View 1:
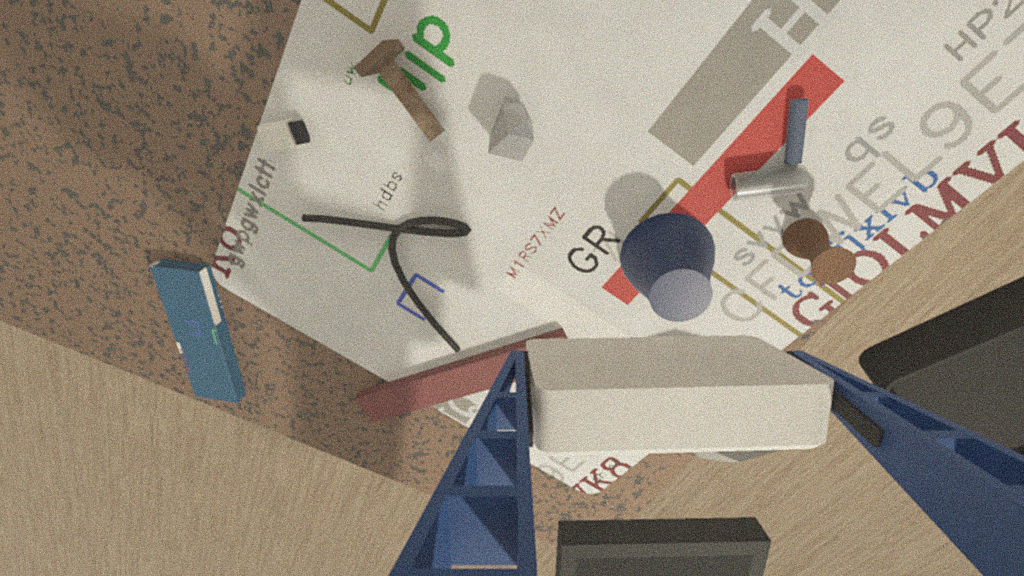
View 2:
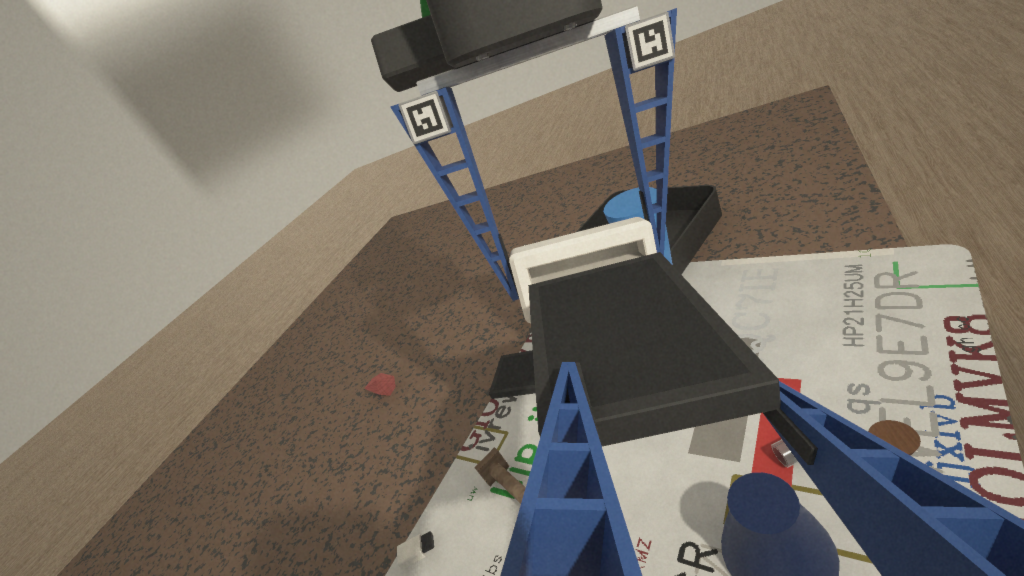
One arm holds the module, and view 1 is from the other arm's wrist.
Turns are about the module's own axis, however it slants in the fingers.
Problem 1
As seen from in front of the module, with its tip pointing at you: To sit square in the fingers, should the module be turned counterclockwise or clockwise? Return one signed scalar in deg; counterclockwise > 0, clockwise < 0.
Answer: 16.4
